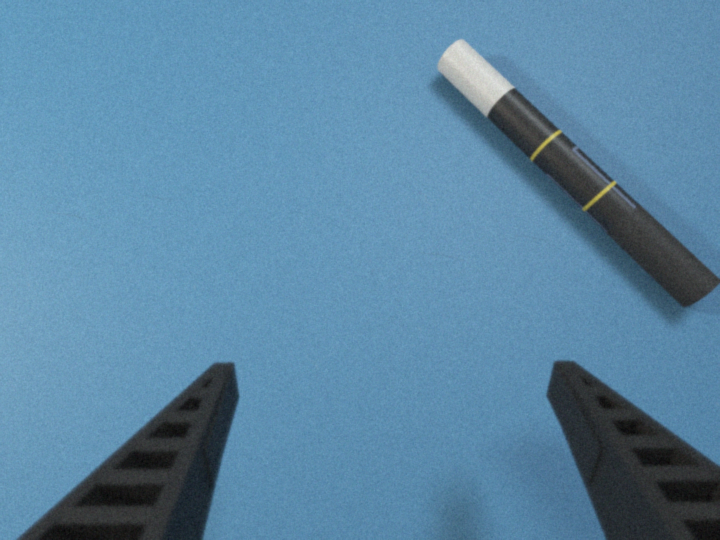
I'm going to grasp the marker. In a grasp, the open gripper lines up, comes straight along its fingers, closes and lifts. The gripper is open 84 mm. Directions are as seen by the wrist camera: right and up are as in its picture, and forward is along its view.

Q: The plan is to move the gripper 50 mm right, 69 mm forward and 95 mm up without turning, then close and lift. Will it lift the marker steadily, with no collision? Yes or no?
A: No

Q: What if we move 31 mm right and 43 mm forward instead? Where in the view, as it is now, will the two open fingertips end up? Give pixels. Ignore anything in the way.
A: (355, 353) and (593, 352)

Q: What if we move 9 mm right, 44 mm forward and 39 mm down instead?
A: (292, 464) and (530, 462)
